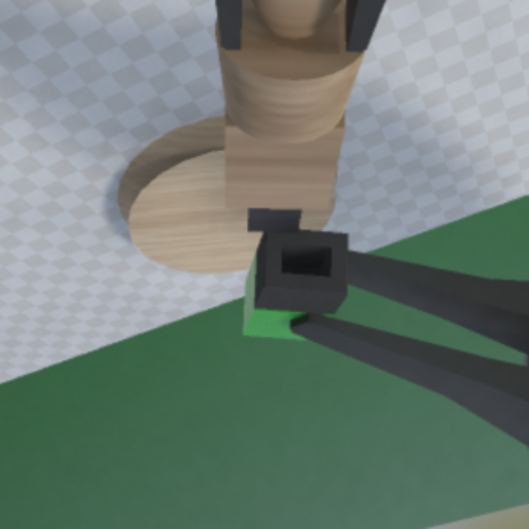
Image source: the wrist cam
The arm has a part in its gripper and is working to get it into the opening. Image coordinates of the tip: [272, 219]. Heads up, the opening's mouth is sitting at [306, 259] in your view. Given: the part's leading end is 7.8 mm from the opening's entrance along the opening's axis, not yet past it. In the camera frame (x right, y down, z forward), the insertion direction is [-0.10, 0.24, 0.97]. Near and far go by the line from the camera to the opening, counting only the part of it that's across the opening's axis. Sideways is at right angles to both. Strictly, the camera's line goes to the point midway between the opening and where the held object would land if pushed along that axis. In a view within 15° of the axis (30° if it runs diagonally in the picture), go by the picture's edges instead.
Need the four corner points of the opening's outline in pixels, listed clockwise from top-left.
[282, 242], [331, 247], [331, 277], [281, 272]
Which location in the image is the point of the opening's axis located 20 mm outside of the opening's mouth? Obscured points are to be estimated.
[328, 216]
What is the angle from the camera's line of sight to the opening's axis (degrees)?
24.5°
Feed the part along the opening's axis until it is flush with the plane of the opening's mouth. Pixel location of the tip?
[266, 235]
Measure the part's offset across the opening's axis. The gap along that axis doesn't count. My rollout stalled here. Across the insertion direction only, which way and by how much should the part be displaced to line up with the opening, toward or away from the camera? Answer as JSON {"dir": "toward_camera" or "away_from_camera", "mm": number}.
{"dir": "toward_camera", "mm": 1}
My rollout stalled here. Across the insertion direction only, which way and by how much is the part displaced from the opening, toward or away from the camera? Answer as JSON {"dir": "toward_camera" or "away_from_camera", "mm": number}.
{"dir": "away_from_camera", "mm": 1}
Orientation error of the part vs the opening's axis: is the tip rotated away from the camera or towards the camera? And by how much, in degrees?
Towards, 1.5°
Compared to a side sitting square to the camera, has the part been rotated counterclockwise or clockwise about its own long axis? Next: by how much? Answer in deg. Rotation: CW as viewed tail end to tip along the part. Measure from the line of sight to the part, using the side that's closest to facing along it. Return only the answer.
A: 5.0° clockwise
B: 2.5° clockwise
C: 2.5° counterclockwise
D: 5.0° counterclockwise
D
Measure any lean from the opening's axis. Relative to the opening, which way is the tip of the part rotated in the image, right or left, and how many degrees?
Right, 7.1 degrees
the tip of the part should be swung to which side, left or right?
left
